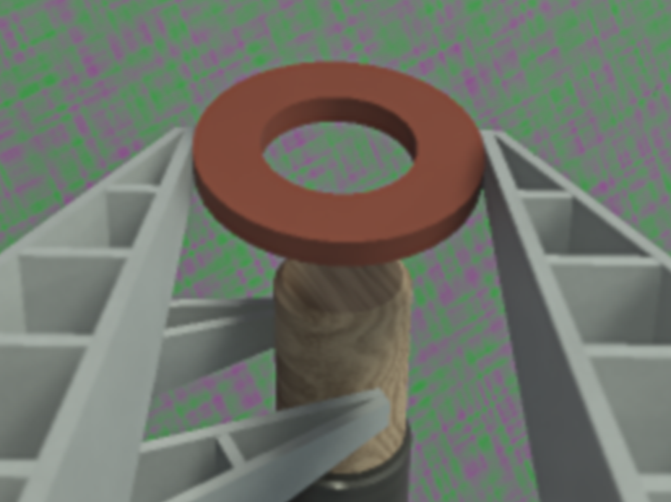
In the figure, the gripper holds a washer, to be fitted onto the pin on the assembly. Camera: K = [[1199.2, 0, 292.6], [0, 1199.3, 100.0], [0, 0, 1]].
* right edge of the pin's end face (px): [403, 275]
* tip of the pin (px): [342, 274]
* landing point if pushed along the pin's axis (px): [336, 287]

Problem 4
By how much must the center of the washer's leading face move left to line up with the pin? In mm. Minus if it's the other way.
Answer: -0.9

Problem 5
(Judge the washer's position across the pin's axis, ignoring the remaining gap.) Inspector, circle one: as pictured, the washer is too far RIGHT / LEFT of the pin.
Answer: Left

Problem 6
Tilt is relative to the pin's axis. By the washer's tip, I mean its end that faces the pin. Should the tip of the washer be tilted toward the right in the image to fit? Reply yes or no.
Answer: yes

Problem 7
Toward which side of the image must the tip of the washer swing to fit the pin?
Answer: Right
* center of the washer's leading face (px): [337, 168]
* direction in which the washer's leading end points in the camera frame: [-0.02, 0.81, 0.58]

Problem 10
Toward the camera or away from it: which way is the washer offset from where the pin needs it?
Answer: Toward

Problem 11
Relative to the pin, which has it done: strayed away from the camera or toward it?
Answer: toward

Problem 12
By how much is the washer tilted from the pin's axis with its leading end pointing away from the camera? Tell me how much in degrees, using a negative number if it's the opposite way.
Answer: 6
